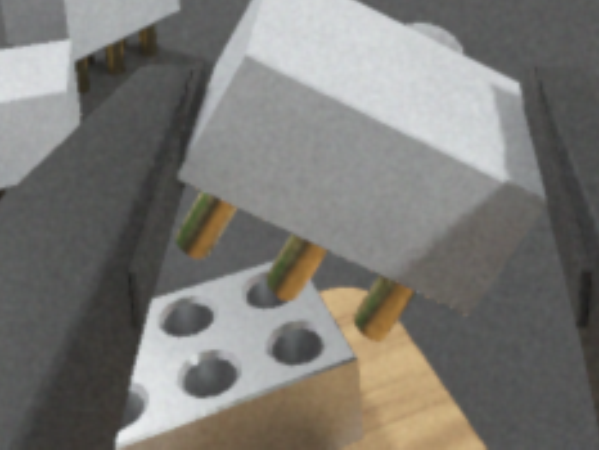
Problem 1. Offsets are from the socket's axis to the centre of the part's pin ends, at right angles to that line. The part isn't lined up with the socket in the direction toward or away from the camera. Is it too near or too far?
Too near
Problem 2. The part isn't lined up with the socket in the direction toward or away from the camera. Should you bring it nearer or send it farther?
Farther
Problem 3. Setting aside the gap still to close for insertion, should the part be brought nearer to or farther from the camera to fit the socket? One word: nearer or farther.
farther
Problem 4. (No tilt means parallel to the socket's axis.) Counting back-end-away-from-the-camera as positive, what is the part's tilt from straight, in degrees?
-11 degrees
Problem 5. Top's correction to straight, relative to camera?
11° away from the camera.
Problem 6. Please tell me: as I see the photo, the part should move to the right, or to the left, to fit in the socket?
To the left
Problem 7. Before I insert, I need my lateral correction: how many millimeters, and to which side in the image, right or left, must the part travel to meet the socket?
12.6 mm, left
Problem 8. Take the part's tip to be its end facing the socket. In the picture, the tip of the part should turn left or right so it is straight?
right
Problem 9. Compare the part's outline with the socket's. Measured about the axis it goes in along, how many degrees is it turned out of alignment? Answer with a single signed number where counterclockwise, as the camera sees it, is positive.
-24 degrees
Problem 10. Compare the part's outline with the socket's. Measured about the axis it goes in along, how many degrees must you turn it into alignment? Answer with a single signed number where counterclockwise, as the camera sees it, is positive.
+24 degrees
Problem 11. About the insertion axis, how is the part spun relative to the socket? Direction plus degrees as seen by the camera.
CW 24°
